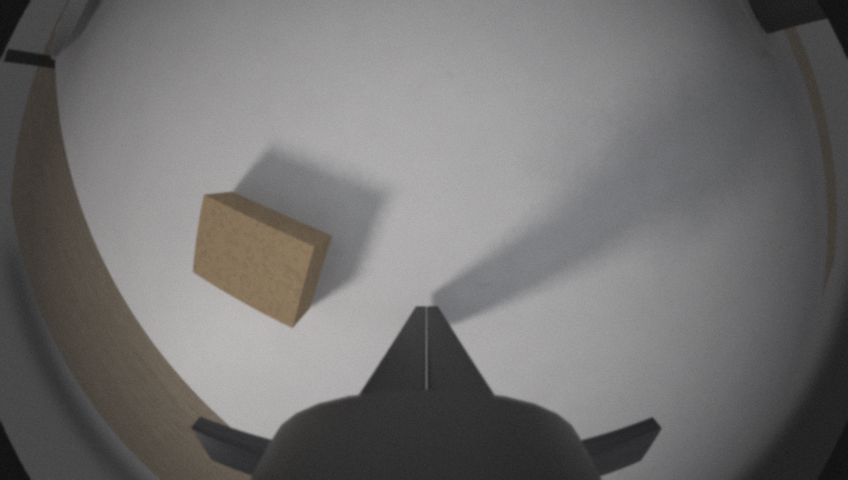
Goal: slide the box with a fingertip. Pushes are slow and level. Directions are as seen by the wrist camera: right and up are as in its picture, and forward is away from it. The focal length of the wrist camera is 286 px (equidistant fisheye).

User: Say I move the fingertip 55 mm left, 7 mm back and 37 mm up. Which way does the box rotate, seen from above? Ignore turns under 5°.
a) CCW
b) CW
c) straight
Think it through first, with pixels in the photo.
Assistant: The push goes from (426, 321) to (310, 244).
In the photo, it goes mostly left.
The center of mass is at (256, 254). Projected to the push's height, it's at (263, 251).
The push's line passes above the center of mass.
Pushing left, above the center of mass, turns it counterclockwise.
Answer: a
